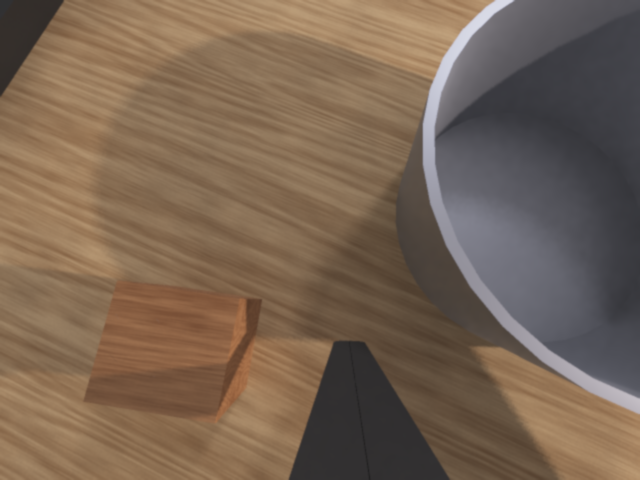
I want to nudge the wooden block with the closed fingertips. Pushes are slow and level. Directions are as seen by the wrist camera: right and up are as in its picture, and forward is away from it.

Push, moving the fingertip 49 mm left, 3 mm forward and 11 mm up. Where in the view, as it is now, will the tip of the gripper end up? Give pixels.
(222, 315)

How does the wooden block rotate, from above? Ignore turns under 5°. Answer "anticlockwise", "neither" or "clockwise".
anticlockwise

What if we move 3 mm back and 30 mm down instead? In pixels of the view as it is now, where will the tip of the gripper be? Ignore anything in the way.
(349, 432)
